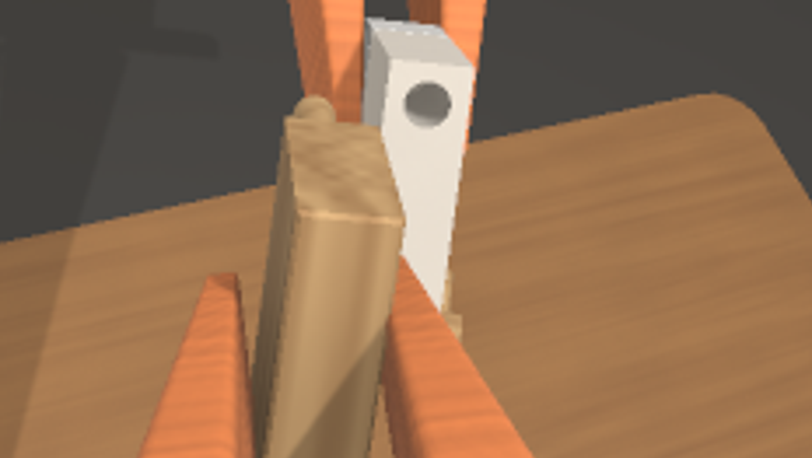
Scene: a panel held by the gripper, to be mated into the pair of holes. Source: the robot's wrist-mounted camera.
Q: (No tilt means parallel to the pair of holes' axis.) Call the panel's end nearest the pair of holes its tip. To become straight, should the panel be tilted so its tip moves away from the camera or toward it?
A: It should be tilted so its tip moves away from the camera.
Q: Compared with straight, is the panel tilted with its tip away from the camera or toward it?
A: It's tilted with its tip toward the camera.
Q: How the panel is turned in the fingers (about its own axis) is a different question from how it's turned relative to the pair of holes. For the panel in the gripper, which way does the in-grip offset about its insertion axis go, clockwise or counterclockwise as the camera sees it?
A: clockwise
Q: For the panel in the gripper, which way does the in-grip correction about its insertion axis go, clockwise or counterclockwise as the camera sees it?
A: counterclockwise
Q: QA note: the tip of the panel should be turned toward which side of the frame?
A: Left
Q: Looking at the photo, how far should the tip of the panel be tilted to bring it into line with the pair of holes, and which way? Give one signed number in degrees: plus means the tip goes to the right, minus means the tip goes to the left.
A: -3°
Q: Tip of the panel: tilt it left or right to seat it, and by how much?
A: Left by 3°
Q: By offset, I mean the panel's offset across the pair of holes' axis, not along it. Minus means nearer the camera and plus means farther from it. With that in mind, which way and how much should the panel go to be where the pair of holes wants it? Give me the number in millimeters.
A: +4.6 mm
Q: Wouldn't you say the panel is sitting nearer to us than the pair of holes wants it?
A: Yes
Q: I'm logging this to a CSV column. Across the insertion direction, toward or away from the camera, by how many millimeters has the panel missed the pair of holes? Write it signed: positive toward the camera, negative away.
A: 4.6
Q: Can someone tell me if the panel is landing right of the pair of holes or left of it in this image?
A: It's landing left of it.
